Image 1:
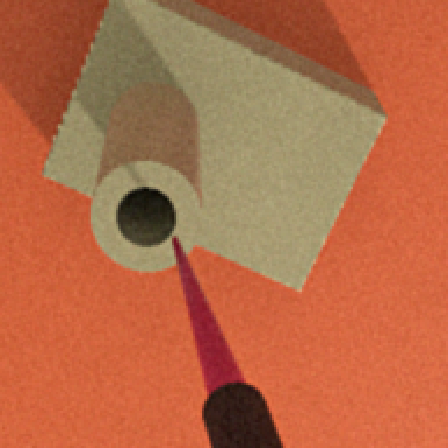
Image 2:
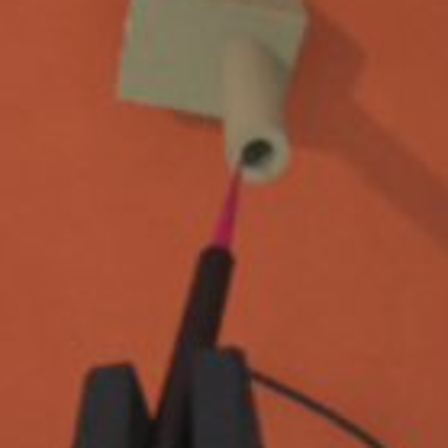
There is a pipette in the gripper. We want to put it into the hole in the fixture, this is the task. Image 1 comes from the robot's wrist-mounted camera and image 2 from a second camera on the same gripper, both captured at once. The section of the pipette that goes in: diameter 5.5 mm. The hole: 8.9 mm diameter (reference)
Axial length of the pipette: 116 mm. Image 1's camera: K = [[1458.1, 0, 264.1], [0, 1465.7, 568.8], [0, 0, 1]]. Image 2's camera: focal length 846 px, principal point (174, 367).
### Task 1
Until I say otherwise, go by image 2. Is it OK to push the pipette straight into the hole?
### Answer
Not yet. Tilt the pipette's tail end 9° to the right and 6° away from the viewer, pivoting on its leading end. Shift the pipette 0.43 cm to the right and 0.18 cm away from the viewer. Then slide it straight in.
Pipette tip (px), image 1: (174, 239)
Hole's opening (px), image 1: (146, 217)
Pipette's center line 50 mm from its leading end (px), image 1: (233, 409)
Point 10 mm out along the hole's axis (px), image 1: (144, 237)
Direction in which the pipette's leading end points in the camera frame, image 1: [-0.19, -0.58, 0.79]
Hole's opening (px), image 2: (258, 154)
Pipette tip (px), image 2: (241, 159)
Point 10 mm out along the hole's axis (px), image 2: (260, 174)
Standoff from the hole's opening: 0.43 cm
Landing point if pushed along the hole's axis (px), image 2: (240, 151)
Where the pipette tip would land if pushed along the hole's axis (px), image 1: (175, 231)

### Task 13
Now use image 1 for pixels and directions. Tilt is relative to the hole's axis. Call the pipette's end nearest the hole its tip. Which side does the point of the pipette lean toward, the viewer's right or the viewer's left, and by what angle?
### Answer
The viewer's left, 9°

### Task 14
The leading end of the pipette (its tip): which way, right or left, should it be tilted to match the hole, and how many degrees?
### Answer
Right, 9°
